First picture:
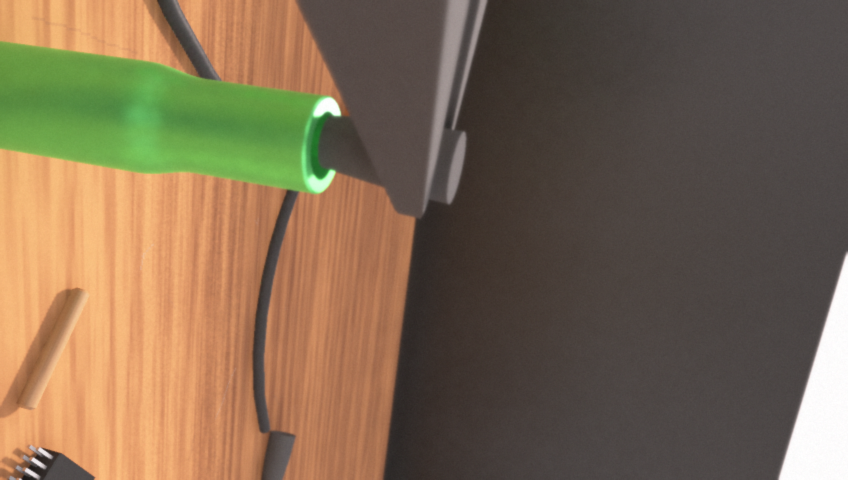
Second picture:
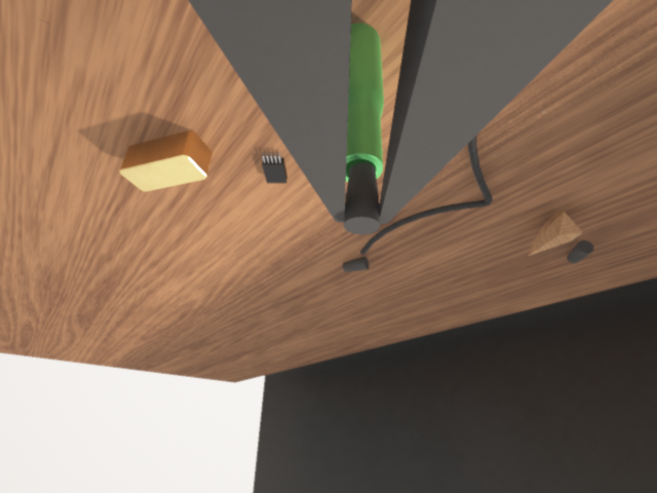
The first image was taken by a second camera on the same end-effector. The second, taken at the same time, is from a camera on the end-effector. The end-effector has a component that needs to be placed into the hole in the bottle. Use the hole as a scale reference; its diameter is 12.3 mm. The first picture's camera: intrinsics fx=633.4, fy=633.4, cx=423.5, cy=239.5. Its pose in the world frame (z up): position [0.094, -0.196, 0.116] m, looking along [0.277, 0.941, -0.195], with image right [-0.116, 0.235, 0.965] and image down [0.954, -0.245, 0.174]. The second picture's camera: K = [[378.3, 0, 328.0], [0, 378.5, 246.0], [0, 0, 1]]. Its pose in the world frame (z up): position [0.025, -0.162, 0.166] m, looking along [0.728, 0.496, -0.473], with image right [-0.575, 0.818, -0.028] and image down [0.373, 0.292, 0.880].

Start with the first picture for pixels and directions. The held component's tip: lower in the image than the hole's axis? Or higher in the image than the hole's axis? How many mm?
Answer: Higher, 0.9 mm
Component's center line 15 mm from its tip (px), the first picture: (409, 158)
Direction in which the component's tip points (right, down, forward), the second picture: [0.05, -0.90, 0.43]
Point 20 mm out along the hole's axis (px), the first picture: (434, 162)
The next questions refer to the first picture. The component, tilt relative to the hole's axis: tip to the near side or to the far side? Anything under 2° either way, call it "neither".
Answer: neither
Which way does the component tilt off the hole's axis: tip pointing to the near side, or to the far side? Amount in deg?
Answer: Near side, 0.9°
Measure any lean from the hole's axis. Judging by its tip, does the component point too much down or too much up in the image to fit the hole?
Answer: up
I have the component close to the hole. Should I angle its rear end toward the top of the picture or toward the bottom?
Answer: Top
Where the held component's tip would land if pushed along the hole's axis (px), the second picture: (362, 169)
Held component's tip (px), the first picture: (328, 141)
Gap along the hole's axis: 0.4 mm
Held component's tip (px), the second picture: (362, 170)
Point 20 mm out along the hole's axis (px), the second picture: (360, 215)
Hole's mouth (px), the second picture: (359, 170)
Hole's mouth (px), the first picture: (324, 145)
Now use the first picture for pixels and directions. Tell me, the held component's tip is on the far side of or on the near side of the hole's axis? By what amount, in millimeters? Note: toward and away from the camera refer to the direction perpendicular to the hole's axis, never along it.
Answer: Far side, 0.6 mm
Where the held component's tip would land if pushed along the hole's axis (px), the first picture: (326, 141)
